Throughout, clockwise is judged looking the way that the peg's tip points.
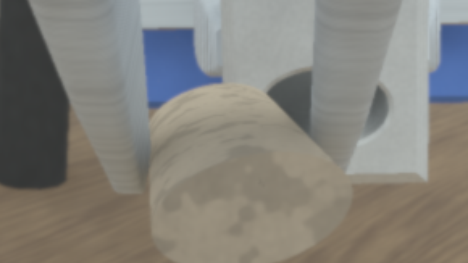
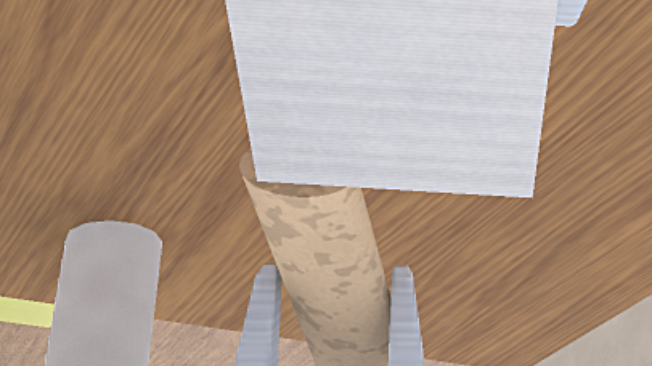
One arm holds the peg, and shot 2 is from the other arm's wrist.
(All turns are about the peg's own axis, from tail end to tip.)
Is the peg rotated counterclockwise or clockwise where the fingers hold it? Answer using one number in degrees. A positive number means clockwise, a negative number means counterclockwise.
-15
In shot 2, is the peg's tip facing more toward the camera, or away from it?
Toward
